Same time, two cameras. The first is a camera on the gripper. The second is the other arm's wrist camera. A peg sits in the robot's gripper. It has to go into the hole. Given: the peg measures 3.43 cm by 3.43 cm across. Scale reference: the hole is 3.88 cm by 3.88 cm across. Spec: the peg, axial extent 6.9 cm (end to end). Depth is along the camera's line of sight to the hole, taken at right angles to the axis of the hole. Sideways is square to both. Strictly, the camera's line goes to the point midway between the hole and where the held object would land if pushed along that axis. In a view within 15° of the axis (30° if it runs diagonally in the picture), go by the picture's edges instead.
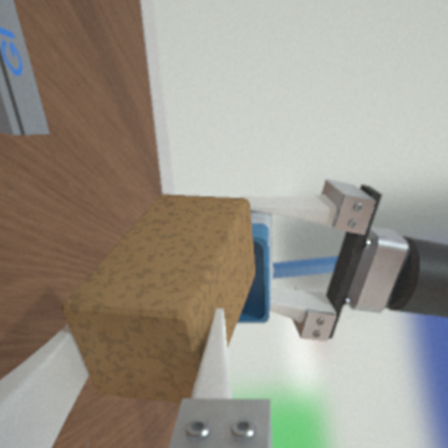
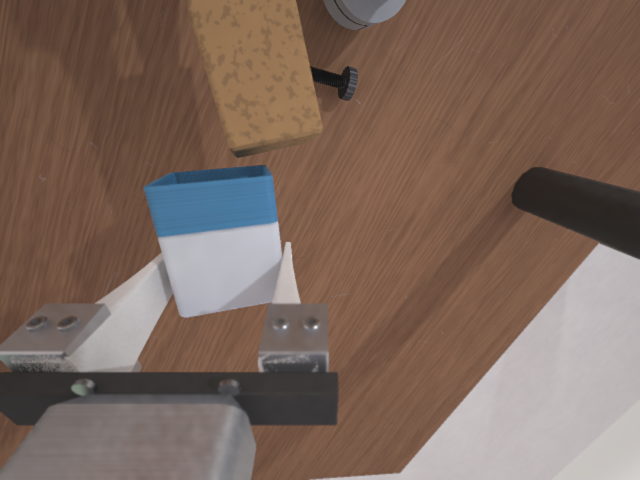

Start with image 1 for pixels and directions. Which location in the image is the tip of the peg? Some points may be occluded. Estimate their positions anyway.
[210, 236]
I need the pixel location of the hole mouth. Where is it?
[220, 282]
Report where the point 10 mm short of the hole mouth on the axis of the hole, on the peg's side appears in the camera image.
[216, 293]
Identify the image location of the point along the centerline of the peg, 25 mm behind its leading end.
[189, 271]
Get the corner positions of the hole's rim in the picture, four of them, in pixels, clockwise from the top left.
[169, 241], [263, 240], [266, 320], [181, 320]
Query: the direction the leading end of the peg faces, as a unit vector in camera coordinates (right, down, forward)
[0.14, -0.62, 0.77]
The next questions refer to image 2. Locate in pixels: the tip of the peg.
[275, 146]
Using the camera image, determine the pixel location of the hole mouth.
[215, 173]
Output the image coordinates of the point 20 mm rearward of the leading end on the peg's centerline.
[261, 93]
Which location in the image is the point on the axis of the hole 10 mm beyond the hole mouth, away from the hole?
[210, 147]
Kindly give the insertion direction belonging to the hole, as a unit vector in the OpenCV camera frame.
[0.06, 0.93, 0.37]
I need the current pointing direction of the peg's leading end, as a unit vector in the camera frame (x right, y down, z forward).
[0.22, 0.94, 0.26]
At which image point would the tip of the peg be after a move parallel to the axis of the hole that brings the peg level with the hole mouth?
[277, 168]
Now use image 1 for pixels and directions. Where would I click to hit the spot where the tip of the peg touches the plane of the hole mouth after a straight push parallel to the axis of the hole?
[213, 228]
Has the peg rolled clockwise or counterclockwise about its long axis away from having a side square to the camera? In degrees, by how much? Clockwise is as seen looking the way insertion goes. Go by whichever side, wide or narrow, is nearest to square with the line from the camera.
32.8 deg counterclockwise
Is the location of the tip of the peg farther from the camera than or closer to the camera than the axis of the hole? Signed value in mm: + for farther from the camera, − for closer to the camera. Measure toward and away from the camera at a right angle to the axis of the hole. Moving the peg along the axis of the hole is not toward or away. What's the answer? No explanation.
-22.5
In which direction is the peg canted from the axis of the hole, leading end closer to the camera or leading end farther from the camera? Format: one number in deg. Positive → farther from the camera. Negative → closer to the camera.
-10.3
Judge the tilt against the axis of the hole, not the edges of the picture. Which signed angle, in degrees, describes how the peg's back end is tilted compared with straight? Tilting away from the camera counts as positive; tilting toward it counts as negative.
+10.3°
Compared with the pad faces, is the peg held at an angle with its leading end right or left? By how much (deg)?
8.0 deg right
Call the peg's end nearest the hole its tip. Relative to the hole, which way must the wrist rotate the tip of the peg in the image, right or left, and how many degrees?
Left, 4.4 degrees
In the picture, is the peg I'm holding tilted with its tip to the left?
No
